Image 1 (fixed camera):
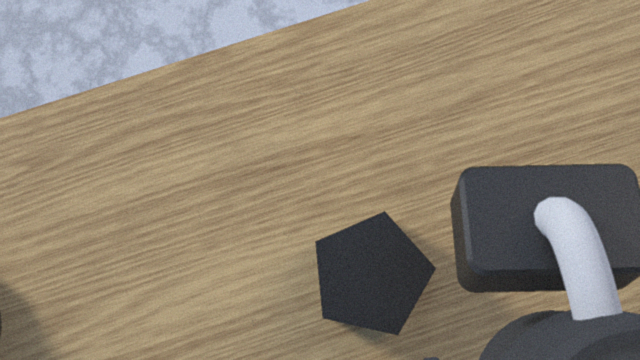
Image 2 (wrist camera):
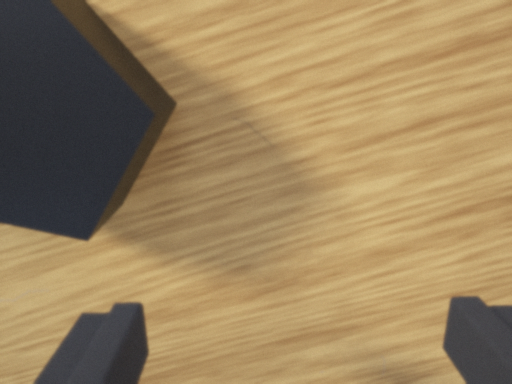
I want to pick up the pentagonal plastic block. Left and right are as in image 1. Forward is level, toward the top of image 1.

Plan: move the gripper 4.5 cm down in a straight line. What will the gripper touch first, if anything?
The table
